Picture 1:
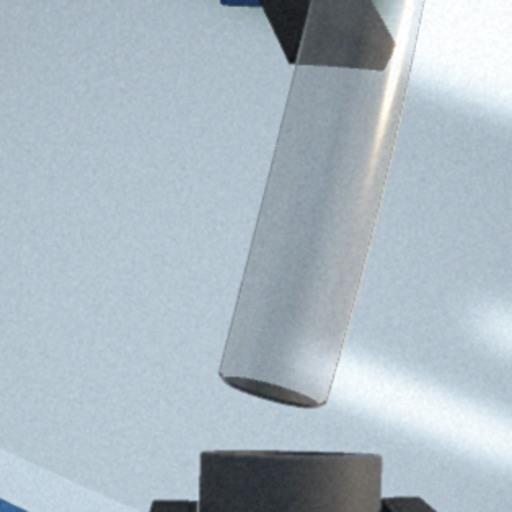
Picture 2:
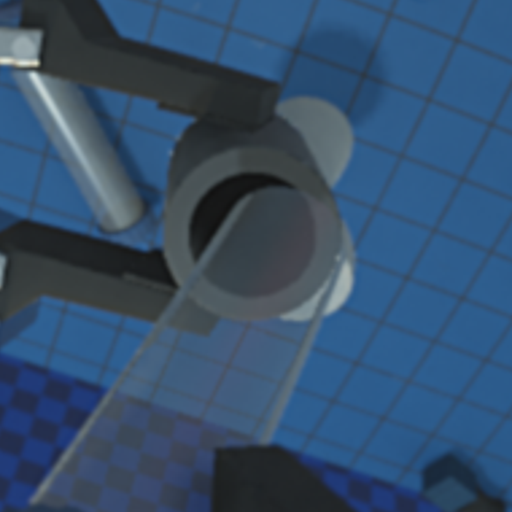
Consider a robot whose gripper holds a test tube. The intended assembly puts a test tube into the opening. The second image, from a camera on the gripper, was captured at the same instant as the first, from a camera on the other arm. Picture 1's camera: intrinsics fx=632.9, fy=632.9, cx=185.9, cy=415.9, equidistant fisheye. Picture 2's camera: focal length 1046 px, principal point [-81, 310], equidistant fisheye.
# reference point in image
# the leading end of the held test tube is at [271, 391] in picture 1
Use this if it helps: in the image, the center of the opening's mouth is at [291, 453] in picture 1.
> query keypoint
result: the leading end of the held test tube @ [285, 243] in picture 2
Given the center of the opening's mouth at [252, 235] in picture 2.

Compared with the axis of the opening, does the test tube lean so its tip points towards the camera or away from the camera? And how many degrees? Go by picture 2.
5° towards
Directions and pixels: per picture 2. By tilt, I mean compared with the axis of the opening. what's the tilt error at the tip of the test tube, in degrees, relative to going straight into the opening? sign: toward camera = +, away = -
+5°
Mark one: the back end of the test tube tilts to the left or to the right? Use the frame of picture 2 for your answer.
left
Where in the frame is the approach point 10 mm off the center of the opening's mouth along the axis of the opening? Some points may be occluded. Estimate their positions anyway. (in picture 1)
[292, 397]
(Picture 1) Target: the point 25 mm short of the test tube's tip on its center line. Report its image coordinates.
[306, 260]
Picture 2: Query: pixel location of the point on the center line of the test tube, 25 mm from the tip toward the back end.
[247, 315]
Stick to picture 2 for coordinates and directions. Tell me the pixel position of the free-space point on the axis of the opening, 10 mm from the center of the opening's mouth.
[255, 253]
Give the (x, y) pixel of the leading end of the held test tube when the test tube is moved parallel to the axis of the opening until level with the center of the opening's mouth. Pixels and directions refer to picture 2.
[280, 224]
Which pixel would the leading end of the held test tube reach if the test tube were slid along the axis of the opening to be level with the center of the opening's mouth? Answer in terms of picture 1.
[270, 452]
